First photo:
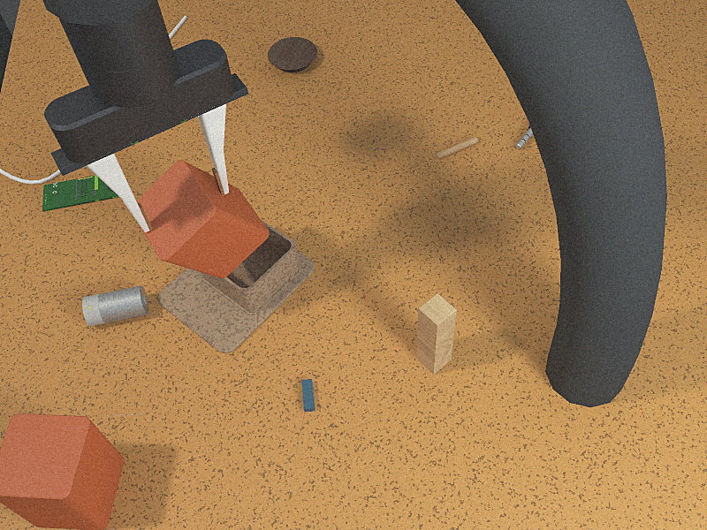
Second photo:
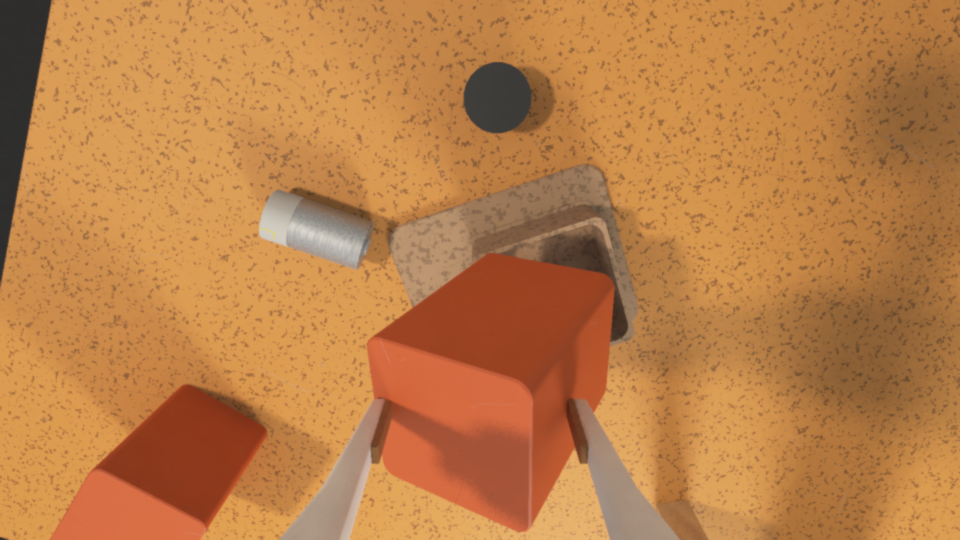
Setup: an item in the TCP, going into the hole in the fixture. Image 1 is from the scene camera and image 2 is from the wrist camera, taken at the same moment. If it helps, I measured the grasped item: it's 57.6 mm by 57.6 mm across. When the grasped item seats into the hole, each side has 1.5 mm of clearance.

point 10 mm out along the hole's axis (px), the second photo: (557, 306)
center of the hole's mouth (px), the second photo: (554, 299)
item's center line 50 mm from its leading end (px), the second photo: (486, 389)
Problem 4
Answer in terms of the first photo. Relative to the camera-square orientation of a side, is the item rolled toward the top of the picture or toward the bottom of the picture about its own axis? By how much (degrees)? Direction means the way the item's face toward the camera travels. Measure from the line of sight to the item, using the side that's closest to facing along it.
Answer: down, 28°
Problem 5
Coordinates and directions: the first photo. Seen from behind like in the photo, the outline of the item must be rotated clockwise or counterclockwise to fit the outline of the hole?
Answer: counterclockwise
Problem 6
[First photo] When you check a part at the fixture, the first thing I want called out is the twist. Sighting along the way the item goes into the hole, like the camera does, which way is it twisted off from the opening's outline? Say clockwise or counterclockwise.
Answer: clockwise
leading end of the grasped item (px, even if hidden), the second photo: (543, 324)
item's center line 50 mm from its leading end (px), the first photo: (193, 218)
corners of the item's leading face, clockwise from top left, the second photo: (483, 252), (614, 276), (604, 397), (487, 362)
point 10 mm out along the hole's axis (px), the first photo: (243, 243)
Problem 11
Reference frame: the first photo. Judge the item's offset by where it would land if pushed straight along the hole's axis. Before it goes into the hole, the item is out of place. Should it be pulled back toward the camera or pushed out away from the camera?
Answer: Pushed out
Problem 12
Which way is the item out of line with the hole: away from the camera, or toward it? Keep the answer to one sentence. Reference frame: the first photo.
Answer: It is out of line toward the camera.
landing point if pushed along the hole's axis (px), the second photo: (536, 299)
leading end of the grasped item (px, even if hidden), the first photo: (229, 233)
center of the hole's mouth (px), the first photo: (245, 249)
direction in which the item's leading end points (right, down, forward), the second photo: [0.49, -0.37, 0.79]
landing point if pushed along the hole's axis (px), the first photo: (236, 254)
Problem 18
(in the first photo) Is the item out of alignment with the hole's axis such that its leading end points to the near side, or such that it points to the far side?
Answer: far side
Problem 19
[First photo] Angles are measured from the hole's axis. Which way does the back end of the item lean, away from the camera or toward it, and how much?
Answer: Toward the camera, 15 degrees.
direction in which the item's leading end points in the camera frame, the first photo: [0.41, 0.19, 0.90]
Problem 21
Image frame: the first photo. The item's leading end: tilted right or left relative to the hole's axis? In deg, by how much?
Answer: right, 27°
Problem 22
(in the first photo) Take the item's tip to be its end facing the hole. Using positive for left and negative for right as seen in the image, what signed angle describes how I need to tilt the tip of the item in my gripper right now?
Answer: 27°
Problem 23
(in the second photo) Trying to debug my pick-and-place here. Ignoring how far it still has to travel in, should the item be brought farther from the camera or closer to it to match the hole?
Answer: Farther
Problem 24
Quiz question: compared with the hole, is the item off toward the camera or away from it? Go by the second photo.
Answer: Toward it
